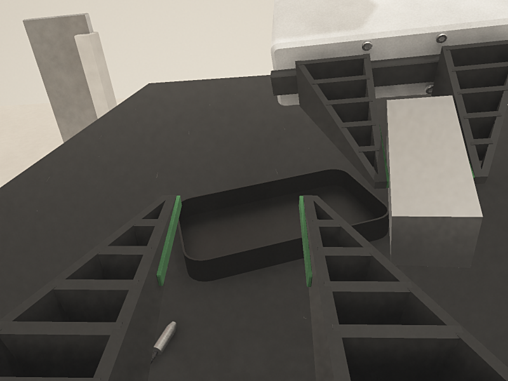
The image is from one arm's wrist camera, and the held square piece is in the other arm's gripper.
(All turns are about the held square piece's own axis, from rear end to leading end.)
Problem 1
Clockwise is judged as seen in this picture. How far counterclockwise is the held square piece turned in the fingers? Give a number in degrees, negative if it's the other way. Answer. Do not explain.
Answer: 3
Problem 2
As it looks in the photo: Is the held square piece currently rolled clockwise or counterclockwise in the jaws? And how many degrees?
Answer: 3° counterclockwise
